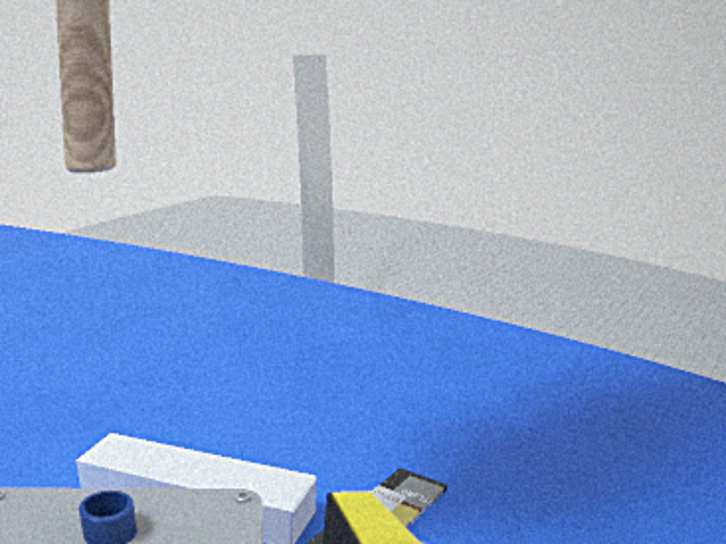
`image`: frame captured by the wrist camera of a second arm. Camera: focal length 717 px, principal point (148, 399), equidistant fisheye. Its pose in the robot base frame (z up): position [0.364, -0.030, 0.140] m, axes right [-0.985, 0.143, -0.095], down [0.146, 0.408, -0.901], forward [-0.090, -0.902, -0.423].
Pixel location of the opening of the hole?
(105, 504)
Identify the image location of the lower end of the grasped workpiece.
(90, 169)
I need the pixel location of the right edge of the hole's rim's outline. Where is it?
(127, 501)
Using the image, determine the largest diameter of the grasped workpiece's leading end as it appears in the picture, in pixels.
43
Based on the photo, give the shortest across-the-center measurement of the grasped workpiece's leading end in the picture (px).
6
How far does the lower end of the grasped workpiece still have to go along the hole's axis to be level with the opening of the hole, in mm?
84.5 mm
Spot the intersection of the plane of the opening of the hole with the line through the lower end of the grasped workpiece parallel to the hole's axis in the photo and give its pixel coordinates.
(131, 500)
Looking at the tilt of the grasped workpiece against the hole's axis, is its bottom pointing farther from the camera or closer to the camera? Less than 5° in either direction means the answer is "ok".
ok
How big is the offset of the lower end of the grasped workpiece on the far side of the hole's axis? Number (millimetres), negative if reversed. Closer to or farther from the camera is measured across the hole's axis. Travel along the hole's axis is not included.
0.4
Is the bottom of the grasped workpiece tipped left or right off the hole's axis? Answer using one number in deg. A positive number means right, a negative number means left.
-3.3
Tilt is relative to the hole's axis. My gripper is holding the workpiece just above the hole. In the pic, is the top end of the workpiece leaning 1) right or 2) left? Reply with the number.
1
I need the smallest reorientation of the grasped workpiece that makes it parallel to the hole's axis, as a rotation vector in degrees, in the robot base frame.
[2, 3, 0]
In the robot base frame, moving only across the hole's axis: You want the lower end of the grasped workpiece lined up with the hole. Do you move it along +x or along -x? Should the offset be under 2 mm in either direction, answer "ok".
+x
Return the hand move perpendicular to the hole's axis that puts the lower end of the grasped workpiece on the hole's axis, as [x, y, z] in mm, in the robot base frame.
[6.7, 0.1, 0.0]
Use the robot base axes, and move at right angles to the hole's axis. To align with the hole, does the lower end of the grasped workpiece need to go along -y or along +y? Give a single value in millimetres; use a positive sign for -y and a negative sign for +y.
-0.1
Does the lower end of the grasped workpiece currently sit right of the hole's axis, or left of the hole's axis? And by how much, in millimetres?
6.7 mm right
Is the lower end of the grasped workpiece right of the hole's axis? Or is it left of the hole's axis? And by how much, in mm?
6.7 mm right
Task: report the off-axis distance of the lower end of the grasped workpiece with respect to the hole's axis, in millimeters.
6.7
